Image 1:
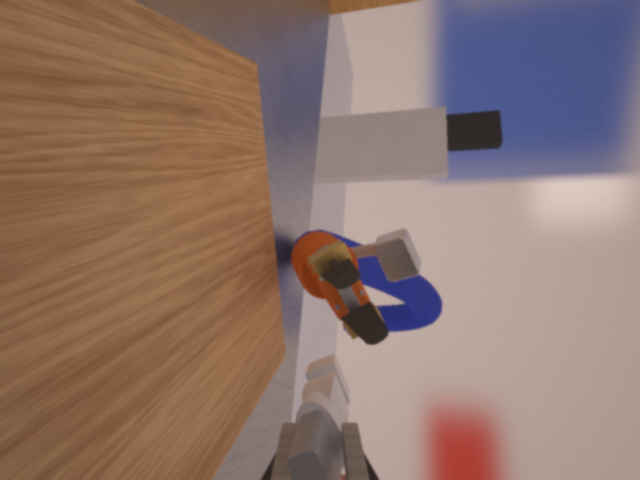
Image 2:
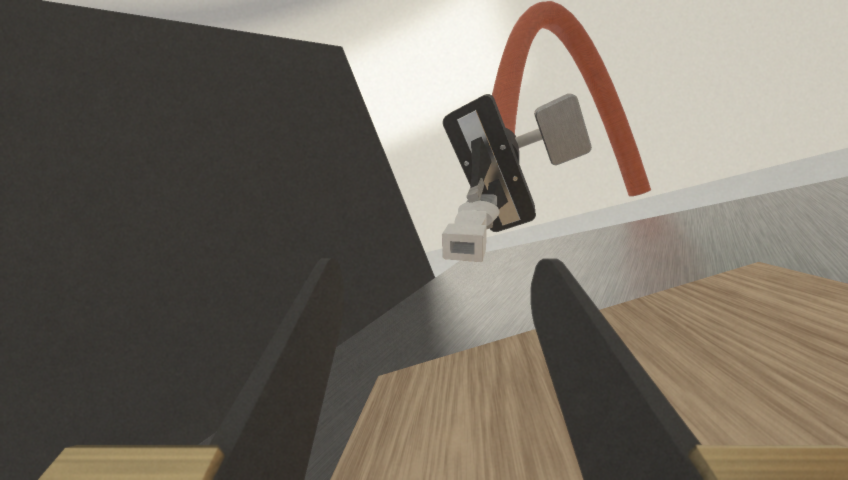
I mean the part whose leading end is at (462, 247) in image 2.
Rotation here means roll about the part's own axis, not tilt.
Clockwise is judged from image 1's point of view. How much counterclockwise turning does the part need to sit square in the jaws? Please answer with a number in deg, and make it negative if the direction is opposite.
-23
